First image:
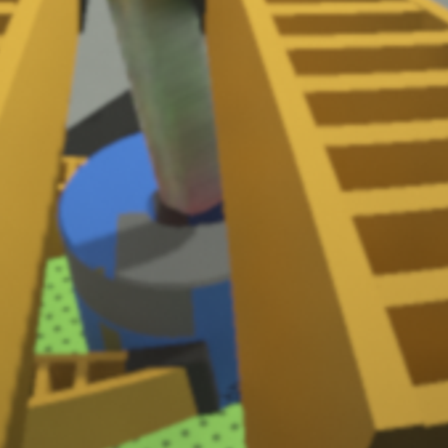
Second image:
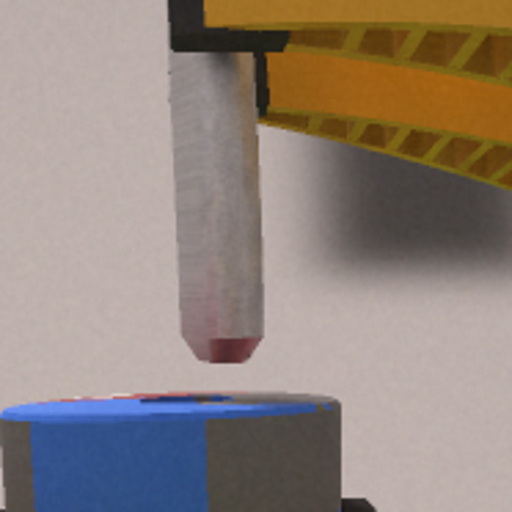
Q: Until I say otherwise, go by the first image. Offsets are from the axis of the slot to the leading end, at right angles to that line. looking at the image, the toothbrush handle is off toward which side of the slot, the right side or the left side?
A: the right side
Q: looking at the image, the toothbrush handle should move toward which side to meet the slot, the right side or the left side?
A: the left side
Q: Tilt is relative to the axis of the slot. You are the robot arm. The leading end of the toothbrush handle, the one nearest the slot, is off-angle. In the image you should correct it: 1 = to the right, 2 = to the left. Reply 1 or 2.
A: 2
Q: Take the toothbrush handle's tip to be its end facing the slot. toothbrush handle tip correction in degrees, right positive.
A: -7
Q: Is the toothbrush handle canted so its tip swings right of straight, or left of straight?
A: Right
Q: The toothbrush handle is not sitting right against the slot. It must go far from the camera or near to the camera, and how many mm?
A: Far from the camera, by 6 mm.
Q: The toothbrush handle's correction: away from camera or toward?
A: Away from the camera.
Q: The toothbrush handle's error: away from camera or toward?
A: Toward the camera.
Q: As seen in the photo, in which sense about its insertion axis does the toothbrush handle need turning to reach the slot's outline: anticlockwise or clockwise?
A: clockwise
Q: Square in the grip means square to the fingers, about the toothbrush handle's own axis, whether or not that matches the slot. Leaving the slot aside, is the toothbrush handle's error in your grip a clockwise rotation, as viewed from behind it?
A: No
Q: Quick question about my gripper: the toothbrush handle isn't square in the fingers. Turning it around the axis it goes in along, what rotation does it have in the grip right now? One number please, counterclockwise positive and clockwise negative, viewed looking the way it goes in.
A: 27°
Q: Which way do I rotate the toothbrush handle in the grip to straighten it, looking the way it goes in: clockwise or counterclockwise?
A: clockwise
